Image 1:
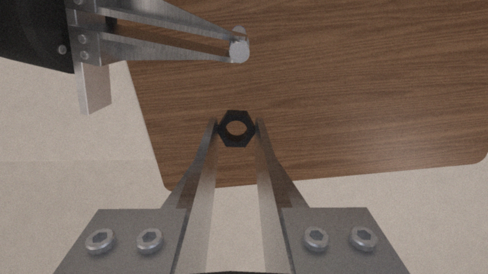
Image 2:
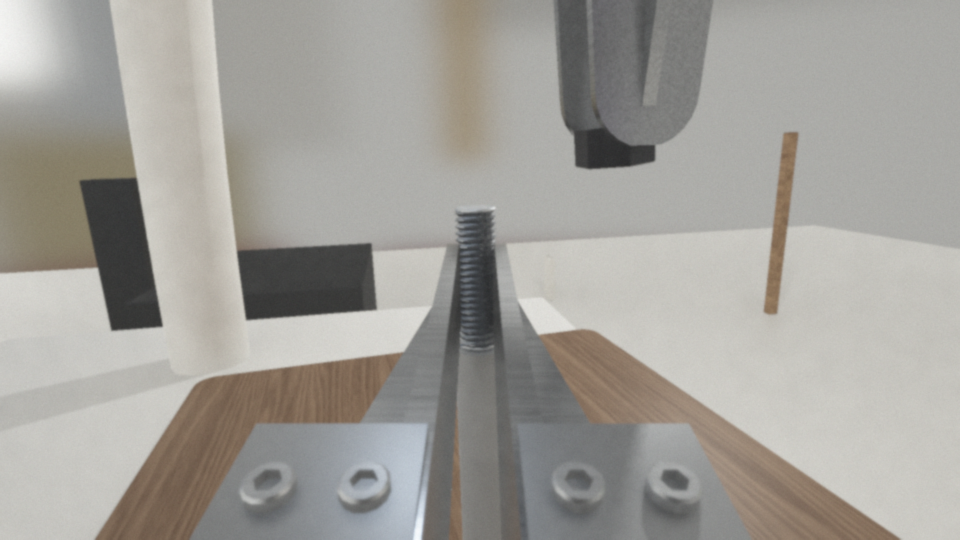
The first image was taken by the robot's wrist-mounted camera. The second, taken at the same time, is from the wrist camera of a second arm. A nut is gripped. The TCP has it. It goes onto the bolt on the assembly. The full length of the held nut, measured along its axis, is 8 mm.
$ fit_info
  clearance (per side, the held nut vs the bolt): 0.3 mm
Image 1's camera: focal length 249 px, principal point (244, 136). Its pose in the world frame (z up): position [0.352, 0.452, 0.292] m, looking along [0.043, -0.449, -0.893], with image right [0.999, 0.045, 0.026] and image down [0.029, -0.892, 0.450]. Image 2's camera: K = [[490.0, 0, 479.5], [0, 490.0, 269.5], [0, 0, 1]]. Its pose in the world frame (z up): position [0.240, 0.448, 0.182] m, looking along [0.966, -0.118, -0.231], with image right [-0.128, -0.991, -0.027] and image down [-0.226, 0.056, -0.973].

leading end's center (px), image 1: (236, 125)
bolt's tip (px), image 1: (239, 52)
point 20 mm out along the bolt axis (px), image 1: (239, 60)
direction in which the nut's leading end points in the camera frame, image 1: [0.01, -0.38, 0.93]
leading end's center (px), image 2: (614, 164)
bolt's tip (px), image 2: (475, 207)
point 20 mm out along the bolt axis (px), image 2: (472, 118)
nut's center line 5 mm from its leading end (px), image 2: (613, 143)
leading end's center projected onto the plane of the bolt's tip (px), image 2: (612, 201)
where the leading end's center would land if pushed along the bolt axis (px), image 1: (236, 118)
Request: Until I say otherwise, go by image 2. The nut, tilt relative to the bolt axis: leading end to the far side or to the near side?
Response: far side
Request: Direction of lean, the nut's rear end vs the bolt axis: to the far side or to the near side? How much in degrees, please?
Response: 2.9° to the near side
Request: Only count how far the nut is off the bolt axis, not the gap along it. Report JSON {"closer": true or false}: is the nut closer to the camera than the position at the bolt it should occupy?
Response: {"closer": false}
